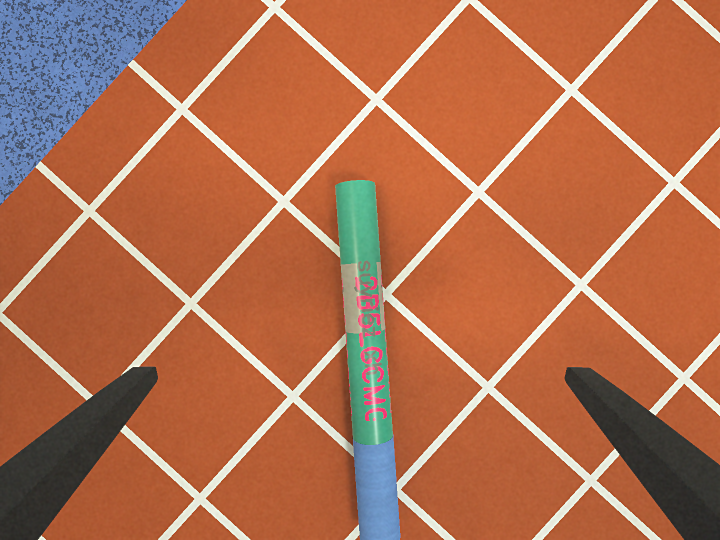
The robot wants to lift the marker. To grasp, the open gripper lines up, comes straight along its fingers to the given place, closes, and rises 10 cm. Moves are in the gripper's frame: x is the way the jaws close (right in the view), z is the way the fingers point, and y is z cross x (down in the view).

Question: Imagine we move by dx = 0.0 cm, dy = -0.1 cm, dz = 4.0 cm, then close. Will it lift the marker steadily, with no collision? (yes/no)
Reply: no

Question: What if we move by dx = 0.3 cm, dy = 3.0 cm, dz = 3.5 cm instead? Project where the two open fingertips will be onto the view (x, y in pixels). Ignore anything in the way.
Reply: [227, 384] and [511, 384]

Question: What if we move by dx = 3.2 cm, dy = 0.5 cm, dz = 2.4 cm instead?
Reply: [295, 342] and [623, 342]

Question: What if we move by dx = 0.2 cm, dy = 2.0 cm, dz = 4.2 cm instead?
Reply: [226, 351] and [504, 351]
